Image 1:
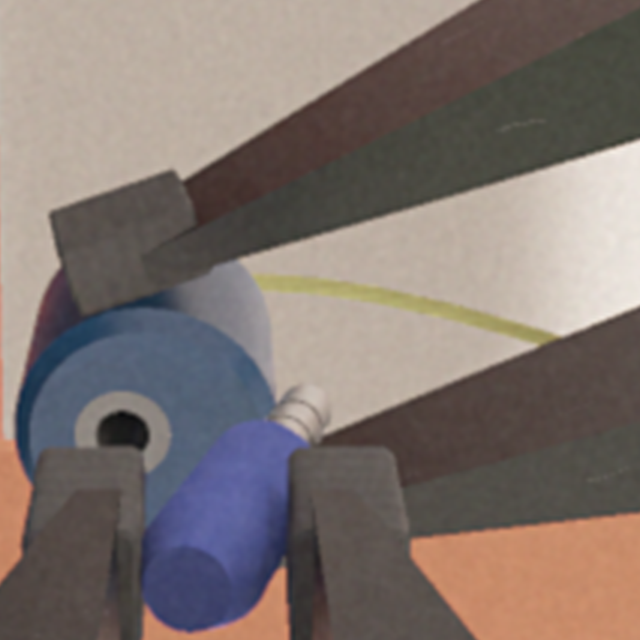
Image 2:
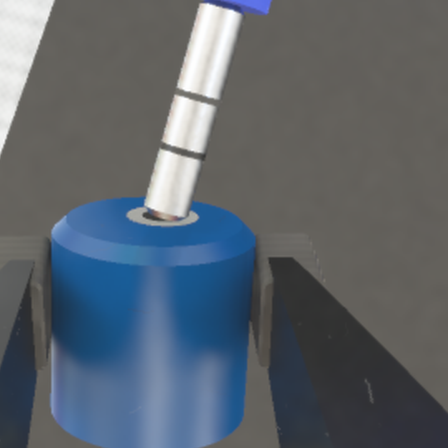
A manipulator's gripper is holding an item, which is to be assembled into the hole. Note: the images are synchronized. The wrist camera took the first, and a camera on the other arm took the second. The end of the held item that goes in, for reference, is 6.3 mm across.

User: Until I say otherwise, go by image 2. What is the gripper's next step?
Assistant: Tilt the item's rear end 13 degrees left and 8 degrees closer to the camera, pivoting on its tip. Shift the item 22.8 mm farther from the camera. Then push it straight in.
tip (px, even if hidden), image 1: [306, 408]
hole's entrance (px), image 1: [122, 435]
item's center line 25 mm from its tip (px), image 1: [270, 463]
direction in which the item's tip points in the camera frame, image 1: [0.19, -0.24, 0.95]
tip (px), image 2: [164, 216]
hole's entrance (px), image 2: [162, 215]
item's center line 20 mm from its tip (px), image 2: [204, 75]
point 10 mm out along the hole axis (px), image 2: [165, 155]
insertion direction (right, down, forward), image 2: [-0.04, 0.95, 0.30]
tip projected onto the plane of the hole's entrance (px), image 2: [162, 260]
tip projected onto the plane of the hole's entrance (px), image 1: [304, 386]
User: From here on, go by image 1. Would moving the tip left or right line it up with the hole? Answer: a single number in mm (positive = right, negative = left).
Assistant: -21.8
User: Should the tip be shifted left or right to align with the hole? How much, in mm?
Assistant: 21.8 mm left
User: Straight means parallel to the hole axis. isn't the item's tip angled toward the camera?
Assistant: no
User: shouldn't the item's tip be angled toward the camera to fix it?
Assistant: yes
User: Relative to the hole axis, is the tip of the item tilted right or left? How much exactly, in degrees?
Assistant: 11 degrees right
